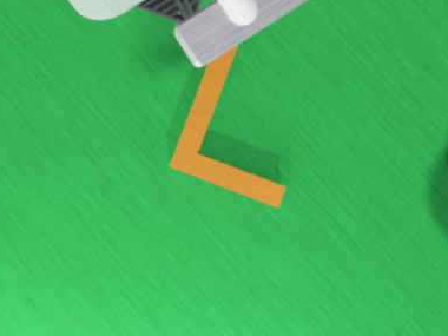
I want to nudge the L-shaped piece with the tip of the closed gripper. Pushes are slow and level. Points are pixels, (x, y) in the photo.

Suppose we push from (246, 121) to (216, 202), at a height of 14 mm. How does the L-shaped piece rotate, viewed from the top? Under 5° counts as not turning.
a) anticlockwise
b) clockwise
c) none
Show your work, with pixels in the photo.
In the photo, it goes mostly down.
The center of mass is at (218, 125).
The push's line passes right of the center of mass.
Pushing down, right of the center of mass, turns it clockwise.
Answer: b
